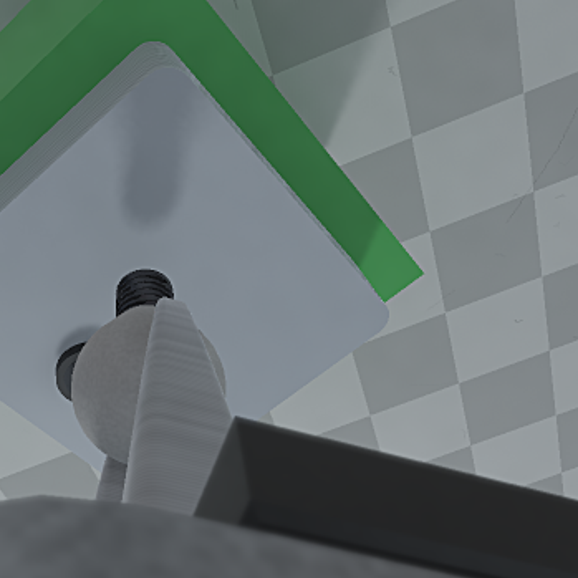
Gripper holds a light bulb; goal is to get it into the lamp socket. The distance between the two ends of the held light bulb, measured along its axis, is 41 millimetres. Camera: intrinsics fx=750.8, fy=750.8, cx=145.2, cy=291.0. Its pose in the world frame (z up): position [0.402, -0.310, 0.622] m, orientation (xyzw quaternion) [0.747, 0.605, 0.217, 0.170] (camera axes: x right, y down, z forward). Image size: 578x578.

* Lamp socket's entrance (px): [91, 378]
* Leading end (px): [144, 290]
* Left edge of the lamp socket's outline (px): [64, 382]
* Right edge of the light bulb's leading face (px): [172, 288]
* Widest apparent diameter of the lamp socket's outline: 55 px
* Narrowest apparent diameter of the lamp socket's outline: 43 px
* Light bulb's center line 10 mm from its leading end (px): [145, 322]
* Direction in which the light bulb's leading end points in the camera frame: [-0.03, -0.62, 0.79]
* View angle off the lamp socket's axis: 38 degrees
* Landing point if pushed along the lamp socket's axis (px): [140, 272]
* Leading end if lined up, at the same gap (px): [93, 398]
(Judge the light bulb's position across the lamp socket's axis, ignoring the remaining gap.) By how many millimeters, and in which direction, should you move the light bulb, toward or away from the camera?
25.8 mm away from the camera
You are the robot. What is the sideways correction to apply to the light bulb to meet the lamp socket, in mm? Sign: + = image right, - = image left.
-14.2 mm
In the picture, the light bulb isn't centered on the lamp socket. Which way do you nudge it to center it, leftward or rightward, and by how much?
Leftward, 14.2 mm
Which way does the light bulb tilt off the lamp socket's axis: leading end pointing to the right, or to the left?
Right
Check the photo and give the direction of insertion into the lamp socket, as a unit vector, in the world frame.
[0.00, 0.00, -1.00]
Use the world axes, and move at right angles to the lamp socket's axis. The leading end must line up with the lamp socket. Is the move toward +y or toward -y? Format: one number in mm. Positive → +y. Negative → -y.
-16.1
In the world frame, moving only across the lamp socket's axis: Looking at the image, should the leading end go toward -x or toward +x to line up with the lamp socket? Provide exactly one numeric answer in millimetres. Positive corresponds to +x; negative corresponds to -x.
+24.7
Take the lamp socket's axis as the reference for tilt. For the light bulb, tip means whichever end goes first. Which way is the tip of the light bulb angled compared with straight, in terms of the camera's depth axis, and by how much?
Toward the camera, 6°
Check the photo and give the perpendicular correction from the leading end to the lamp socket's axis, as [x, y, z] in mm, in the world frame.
[24.7, -16.1, 0.0]
